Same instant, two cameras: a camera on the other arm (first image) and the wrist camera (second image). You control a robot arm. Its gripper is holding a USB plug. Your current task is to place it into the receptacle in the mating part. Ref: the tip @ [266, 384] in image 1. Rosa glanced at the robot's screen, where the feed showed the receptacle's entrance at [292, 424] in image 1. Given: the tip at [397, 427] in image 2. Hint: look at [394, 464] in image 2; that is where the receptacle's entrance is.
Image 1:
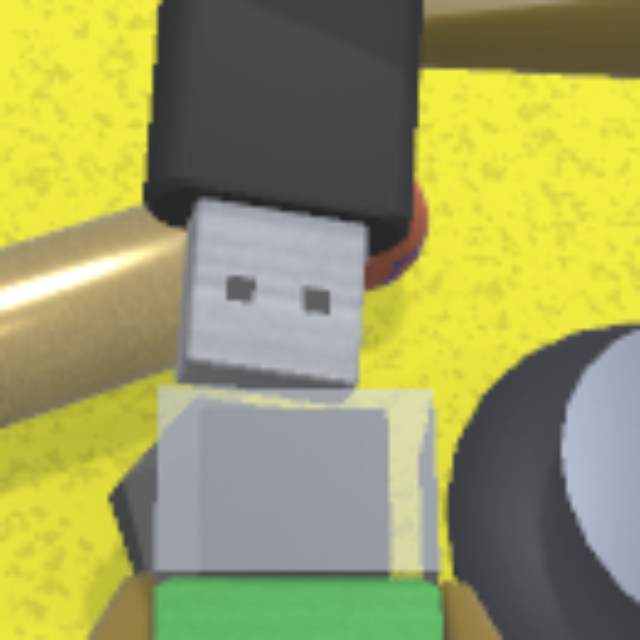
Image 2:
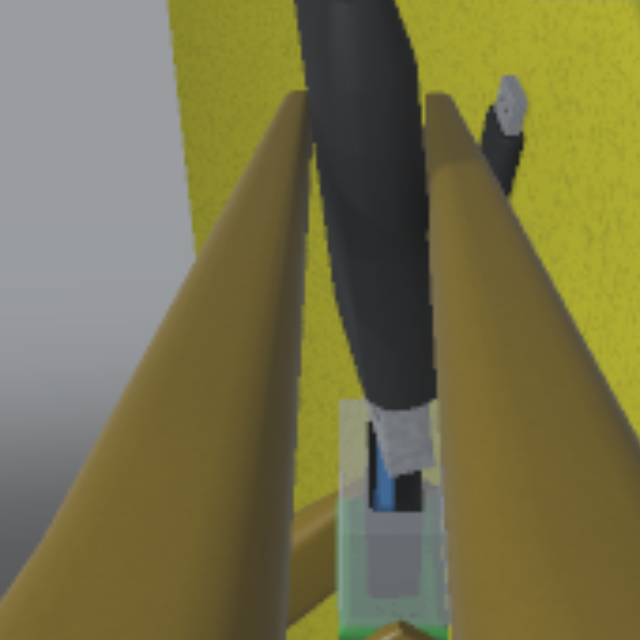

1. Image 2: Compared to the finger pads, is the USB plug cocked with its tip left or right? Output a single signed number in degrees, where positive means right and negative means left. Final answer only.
+6
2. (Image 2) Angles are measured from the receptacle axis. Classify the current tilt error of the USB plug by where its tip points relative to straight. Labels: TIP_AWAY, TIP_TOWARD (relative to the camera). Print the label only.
TIP_AWAY
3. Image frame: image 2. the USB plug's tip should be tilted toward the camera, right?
yes
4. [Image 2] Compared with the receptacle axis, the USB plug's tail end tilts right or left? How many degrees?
left, 6°
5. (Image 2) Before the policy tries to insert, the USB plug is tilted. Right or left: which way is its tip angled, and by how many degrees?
Right, 6 degrees
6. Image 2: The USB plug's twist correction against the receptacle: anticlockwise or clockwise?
The twist correction is clockwise.
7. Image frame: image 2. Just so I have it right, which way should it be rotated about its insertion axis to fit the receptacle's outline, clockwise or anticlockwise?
Clockwise
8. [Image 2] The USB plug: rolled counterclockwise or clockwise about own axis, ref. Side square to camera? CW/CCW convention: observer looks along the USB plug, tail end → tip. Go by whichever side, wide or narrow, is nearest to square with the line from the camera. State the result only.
counterclockwise
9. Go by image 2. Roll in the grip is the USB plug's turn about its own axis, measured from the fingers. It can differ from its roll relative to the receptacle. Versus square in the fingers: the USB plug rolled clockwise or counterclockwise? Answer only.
counterclockwise
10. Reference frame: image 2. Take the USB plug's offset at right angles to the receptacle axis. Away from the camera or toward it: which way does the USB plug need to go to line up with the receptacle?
toward
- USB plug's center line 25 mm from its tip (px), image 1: [288, 54]
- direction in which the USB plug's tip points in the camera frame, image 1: [-0.06, 0.97, -0.25]
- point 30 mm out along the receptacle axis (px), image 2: [403, 217]
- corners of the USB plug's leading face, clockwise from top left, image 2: [361, 389], [405, 379], [435, 468], [389, 479]
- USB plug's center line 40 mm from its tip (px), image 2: [361, 100]
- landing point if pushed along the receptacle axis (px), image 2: [396, 451]
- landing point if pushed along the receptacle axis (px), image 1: [266, 426]
